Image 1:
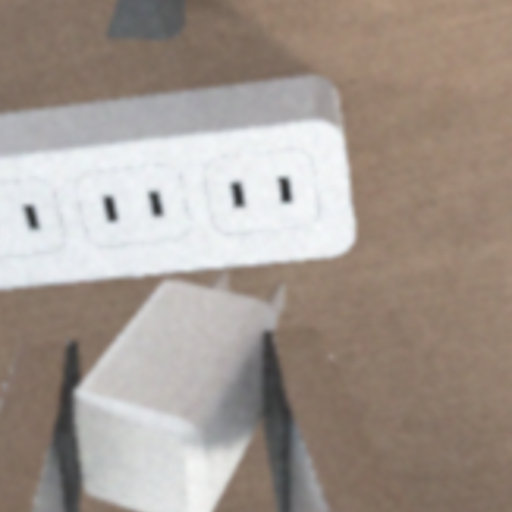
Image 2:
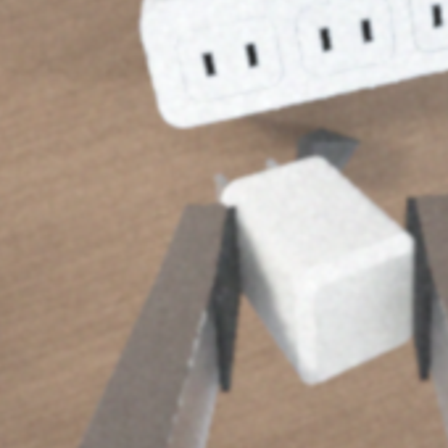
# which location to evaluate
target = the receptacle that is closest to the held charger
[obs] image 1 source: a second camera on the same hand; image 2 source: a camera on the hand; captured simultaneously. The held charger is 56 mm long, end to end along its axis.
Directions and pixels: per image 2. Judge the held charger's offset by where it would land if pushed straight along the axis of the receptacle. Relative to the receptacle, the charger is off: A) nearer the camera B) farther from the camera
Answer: B
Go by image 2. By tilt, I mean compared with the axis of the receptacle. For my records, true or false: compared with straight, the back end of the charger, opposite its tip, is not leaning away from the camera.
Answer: True
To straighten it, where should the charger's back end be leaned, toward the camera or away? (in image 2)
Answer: It should be leaned away from the camera.
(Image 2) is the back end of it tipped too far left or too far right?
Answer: right
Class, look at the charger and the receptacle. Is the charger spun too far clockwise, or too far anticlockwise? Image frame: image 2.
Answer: clockwise
